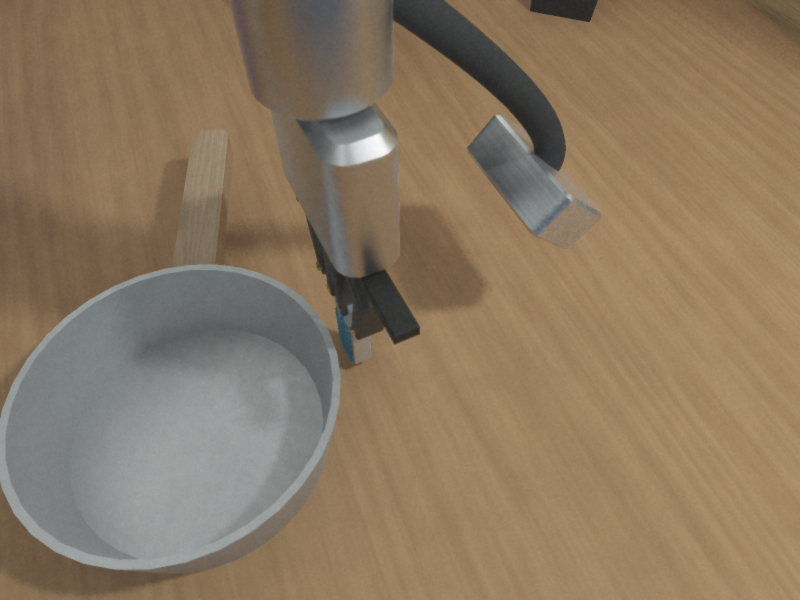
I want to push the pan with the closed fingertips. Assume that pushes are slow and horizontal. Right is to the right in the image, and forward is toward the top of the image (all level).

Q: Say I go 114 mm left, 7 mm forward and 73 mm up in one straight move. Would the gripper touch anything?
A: Yes.
